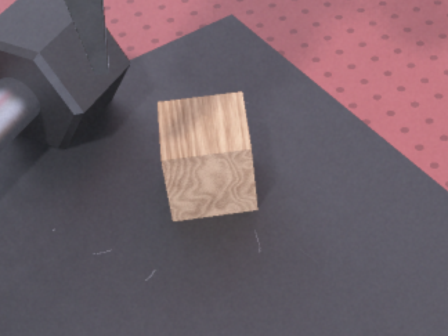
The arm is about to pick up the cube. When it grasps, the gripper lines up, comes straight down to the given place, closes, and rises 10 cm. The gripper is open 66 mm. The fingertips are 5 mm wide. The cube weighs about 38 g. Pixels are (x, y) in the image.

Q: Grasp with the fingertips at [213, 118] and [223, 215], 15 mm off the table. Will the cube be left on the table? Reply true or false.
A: false
